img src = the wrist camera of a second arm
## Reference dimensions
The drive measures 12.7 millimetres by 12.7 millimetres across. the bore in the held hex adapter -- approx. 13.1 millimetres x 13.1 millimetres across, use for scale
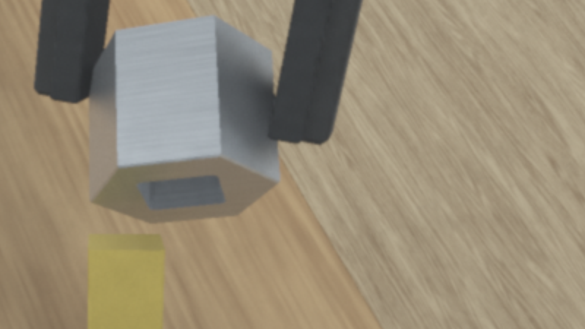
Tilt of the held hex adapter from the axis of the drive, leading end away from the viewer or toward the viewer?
Toward
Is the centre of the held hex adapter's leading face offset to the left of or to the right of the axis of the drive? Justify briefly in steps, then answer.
Leading end at (182, 193), drive at (125, 241)
Gap along the axis ≈ 8.6 mm
Pushed straight on, it lands at (180, 244)
Its miss has a component of 55.2 px to the right
Scale that way ≈ 5.94 px/mm
Offset = 55.2 / 5.94 = 9.3 mm
Answer: Right
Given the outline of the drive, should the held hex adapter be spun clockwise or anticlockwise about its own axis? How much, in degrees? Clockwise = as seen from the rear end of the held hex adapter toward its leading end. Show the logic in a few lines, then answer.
Across its leading end, its midline runs from (95, 202) to (274, 183)
Matched to the drive, that would run from (92, 194) to (272, 192)
So it's rolled about 14° clockwise
Answer: 14° anticlockwise
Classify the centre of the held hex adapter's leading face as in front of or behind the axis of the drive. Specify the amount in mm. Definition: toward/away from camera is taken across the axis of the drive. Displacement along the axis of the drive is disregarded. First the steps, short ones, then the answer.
Leading end at (182, 193), drive at (125, 241)
Gap along the axis ≈ 8.6 mm
Pushed straight on, it lands at (180, 244)
Its miss has a component of 1.5 px toward the viewer
Scale that way ≈ 1.31 px/mm
Offset = 1.5 / 1.31 = 1.1 mm
Answer: 1.1 mm in front
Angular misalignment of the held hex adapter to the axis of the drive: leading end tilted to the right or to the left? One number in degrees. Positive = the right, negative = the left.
3
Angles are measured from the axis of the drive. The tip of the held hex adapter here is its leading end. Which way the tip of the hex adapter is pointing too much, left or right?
It points too much to the right.
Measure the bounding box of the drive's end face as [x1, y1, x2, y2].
[88, 233, 165, 250]
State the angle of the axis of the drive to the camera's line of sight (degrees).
77
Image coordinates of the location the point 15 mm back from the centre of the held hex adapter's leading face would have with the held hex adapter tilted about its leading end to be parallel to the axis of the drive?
(185, 101)
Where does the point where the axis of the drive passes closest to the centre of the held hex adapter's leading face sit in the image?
(126, 191)
